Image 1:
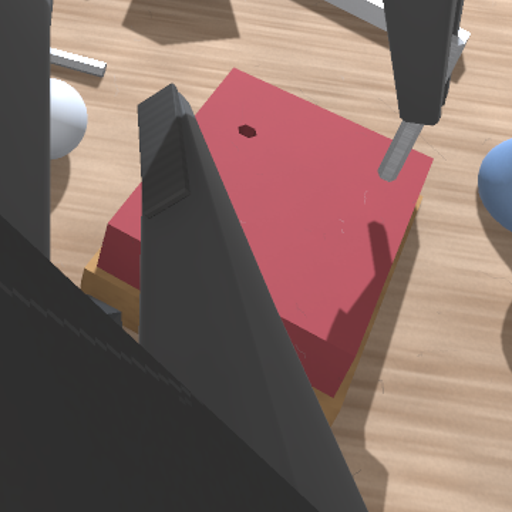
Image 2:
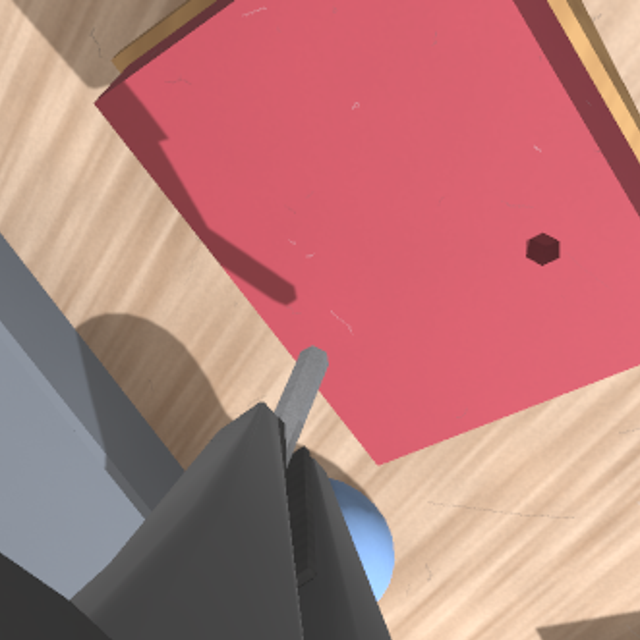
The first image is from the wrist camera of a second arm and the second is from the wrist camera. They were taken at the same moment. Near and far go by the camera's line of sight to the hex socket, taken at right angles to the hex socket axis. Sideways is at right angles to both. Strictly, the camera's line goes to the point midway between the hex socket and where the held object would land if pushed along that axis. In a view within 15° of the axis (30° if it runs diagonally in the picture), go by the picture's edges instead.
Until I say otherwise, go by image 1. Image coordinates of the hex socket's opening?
[247, 131]
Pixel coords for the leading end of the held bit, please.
[386, 175]
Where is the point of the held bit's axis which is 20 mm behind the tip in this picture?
[420, 108]
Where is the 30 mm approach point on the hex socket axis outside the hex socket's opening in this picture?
[281, 32]
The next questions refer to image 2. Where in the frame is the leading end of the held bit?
[315, 356]
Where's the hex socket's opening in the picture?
[542, 249]
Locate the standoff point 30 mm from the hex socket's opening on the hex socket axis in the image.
[516, 379]
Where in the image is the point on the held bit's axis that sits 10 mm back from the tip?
[297, 399]
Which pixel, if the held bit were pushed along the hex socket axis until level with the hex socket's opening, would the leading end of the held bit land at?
[329, 324]
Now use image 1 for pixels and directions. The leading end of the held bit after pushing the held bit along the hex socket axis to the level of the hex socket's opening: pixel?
[373, 202]
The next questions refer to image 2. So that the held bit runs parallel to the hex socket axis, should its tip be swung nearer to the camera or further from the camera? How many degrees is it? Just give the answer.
1.4° further
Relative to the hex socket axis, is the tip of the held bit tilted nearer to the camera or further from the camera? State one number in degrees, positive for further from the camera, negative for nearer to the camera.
-1.4
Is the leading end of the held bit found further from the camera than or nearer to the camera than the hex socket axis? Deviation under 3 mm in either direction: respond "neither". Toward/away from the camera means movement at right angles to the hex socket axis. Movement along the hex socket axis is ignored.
further
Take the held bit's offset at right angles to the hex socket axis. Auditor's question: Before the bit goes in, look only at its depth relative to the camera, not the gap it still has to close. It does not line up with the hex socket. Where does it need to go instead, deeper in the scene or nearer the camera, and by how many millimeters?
Nearer the camera, 22.4 mm
